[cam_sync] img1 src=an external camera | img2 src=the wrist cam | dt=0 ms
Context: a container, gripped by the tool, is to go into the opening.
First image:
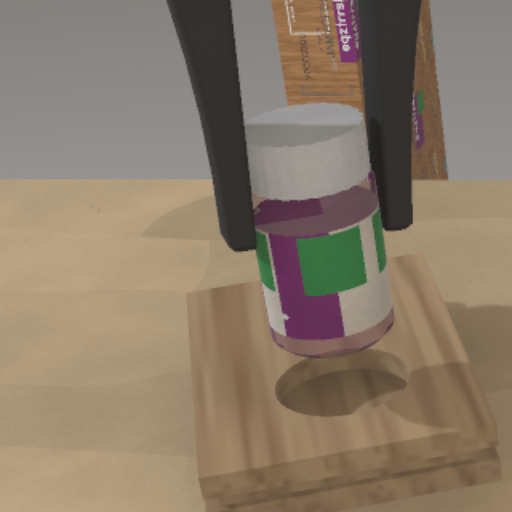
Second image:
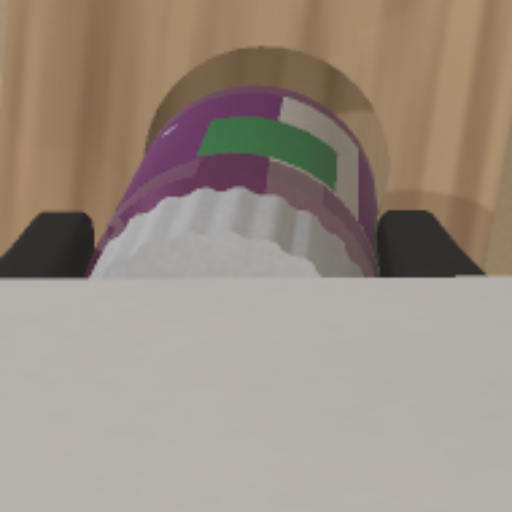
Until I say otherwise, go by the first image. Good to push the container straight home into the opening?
Yes. It's lined up and straight, so slide it straight in.

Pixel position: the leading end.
(334, 332)

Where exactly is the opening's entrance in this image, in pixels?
(342, 381)

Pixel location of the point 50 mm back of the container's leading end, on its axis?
(301, 129)

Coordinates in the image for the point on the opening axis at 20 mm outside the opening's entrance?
(330, 306)

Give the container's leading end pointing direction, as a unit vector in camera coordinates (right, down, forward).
[0.11, 0.87, 0.49]

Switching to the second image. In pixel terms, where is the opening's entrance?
(266, 166)

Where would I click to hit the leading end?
(258, 196)

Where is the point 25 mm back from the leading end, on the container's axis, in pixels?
(241, 270)

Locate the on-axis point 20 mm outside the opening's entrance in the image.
(255, 216)

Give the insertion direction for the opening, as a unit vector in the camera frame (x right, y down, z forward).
[0.03, -0.26, 0.97]

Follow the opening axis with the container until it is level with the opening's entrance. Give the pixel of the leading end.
(265, 165)

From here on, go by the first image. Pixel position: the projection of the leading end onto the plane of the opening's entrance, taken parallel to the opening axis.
(341, 380)
